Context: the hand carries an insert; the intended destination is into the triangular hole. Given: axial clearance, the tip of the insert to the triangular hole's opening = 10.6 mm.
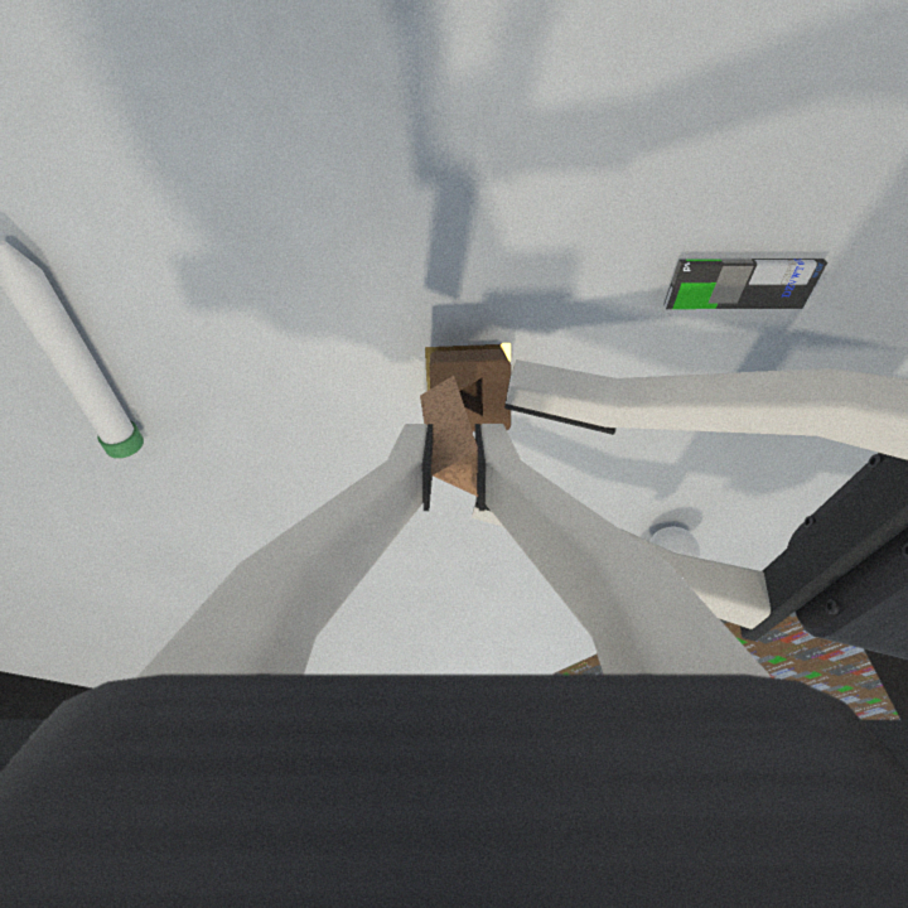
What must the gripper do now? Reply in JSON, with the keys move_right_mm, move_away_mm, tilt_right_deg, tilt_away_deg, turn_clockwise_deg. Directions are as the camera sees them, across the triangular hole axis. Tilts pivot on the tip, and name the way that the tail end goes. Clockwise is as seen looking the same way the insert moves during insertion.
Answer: {"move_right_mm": 10.1, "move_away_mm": 5.2, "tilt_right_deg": -4, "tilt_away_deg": -5, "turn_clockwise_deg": -2}

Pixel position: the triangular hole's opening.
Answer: [471, 397]

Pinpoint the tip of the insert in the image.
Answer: [442, 394]

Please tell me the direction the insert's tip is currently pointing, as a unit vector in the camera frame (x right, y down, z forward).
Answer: [-0.10, -0.44, 0.89]

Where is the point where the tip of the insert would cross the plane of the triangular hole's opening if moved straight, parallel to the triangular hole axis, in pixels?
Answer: [442, 386]
